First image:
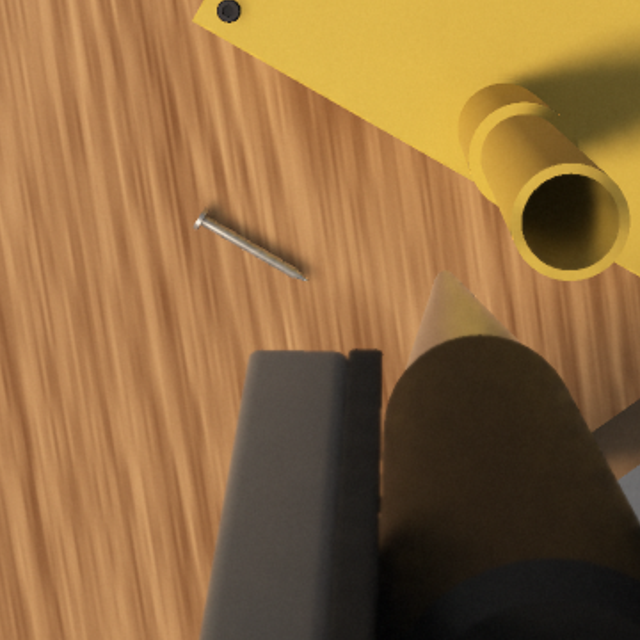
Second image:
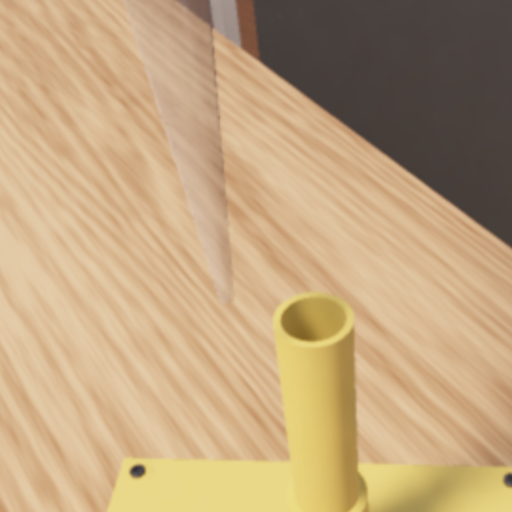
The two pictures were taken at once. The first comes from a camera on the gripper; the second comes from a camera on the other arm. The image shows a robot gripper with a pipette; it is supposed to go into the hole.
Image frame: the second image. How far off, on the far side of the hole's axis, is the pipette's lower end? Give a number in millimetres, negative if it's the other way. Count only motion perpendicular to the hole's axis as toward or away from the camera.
-8.3

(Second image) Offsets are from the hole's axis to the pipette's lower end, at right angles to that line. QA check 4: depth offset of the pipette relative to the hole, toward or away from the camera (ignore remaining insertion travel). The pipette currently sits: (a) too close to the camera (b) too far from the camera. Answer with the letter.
a

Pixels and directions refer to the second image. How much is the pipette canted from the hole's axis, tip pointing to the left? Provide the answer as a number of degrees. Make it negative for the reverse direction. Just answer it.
-1

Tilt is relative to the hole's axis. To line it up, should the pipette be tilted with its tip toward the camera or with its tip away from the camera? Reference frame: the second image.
Tilt it 4° with its tip away from the camera.
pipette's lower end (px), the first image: [445, 280]
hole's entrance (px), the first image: [570, 222]
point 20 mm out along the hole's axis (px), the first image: [598, 261]
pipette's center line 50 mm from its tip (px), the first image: [476, 414]
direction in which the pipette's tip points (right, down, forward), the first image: [-0.01, -0.01, 1.00]
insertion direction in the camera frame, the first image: [0.00, -0.09, 1.00]
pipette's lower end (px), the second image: [227, 299]
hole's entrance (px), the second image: [313, 318]
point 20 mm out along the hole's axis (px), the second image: [306, 227]
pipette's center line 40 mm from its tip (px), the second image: [176, 42]
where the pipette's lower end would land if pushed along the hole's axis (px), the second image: [238, 361]
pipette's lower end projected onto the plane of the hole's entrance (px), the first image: [441, 251]
